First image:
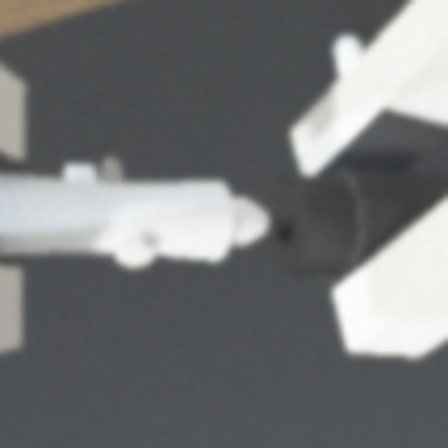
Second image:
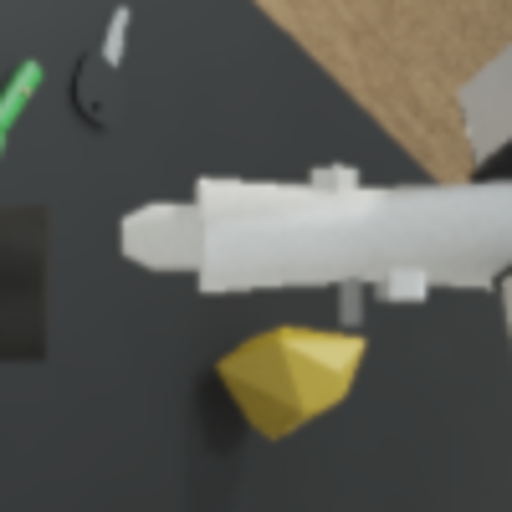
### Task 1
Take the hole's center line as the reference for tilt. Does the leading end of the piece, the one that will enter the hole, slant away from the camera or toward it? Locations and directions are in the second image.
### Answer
away
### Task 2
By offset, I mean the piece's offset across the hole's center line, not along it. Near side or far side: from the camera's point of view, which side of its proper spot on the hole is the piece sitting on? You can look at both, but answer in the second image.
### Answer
Near side
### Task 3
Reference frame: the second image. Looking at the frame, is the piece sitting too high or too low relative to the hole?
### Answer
Too high
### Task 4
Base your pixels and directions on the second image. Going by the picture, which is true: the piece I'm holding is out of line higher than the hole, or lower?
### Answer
higher
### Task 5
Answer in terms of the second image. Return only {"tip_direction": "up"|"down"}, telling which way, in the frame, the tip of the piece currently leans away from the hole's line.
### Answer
{"tip_direction": "down"}
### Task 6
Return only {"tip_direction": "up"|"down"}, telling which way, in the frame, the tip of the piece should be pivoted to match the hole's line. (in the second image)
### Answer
{"tip_direction": "up"}
